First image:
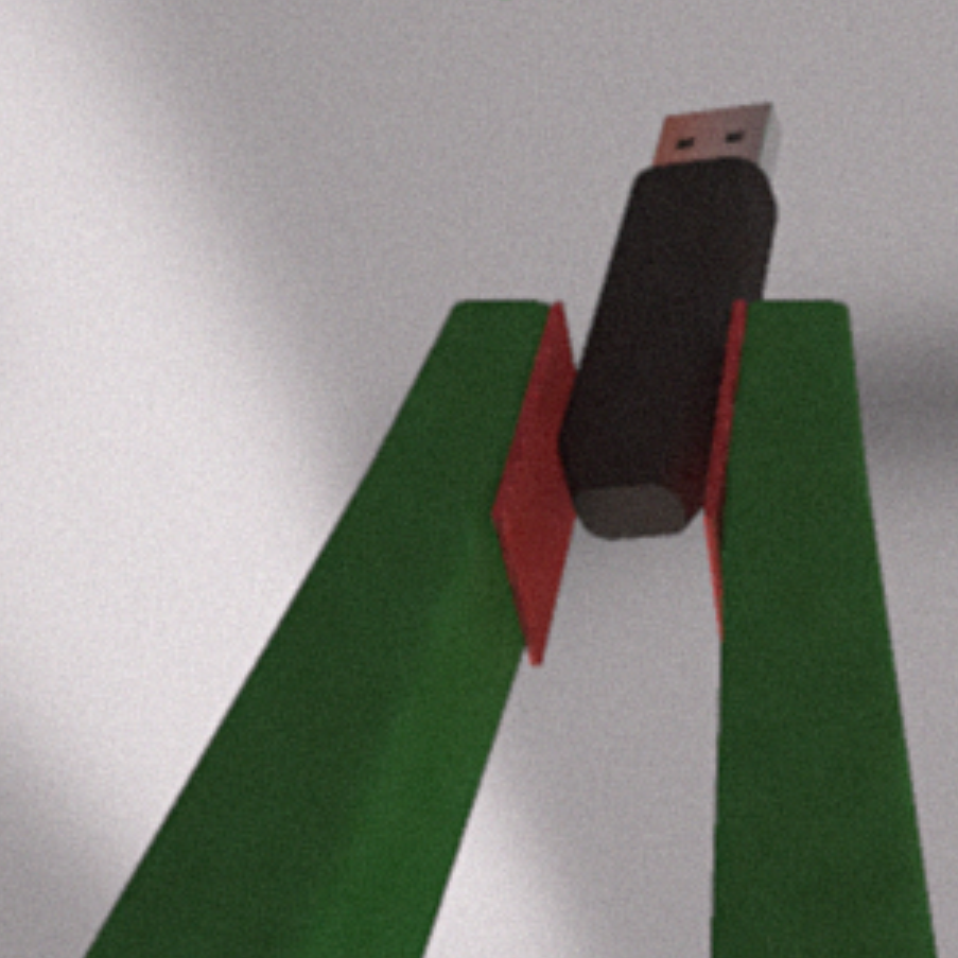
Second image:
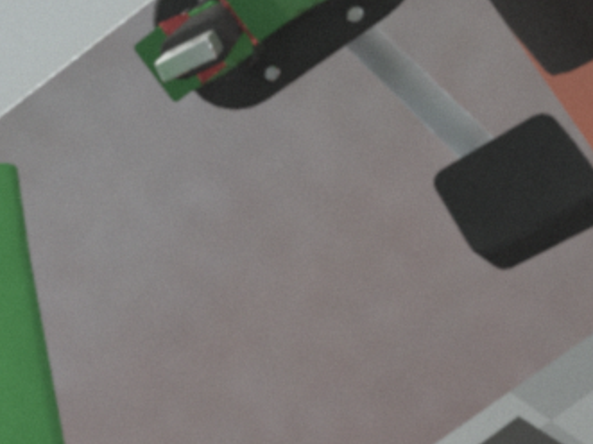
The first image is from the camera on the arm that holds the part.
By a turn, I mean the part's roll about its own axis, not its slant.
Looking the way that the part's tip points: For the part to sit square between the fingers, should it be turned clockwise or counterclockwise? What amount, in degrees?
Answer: Clockwise, 11.3°

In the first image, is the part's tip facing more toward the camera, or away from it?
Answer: Away

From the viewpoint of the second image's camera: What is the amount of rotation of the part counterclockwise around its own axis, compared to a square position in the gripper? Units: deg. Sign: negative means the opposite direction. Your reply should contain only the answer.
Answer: -11.3
